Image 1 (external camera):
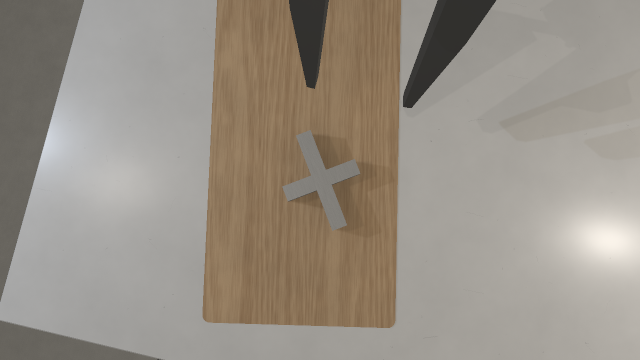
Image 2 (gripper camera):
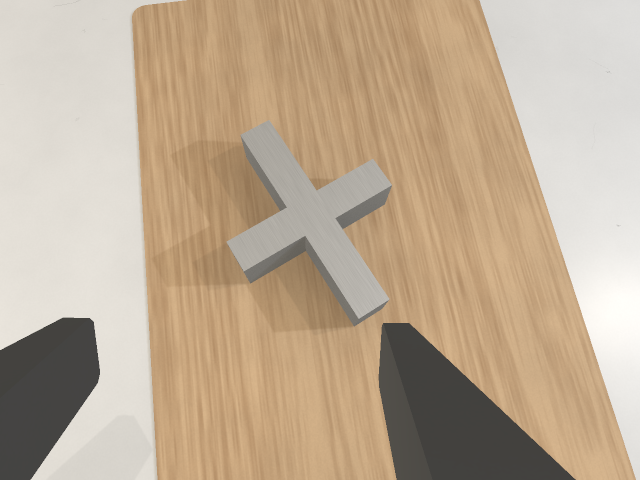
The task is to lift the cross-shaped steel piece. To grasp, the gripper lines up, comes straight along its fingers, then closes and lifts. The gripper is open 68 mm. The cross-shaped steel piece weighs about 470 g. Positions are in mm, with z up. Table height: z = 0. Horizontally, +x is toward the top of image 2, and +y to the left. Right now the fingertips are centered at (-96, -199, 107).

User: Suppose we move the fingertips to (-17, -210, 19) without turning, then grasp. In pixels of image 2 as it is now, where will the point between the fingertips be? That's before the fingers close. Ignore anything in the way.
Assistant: (300, 192)

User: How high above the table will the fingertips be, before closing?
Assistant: 19 mm

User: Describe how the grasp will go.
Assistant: A finger hits the cross-shaped steel piece on the way in.

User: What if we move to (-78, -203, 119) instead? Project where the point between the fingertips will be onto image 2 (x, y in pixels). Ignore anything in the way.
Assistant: (252, 261)

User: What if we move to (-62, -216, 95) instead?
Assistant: (310, 230)

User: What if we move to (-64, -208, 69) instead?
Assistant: (289, 261)
